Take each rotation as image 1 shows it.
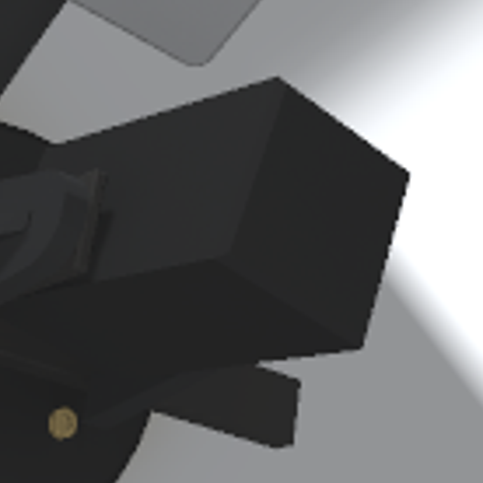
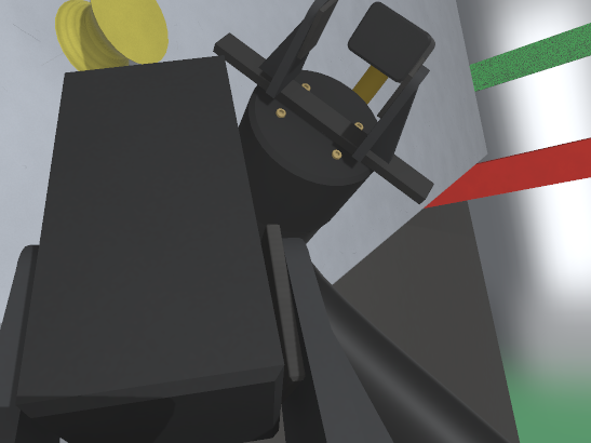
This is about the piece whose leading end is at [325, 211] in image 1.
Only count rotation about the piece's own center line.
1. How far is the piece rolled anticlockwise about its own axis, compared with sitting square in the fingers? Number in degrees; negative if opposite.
-9

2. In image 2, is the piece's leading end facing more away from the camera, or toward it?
Away

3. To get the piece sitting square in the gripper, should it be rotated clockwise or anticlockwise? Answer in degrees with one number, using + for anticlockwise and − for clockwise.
+9
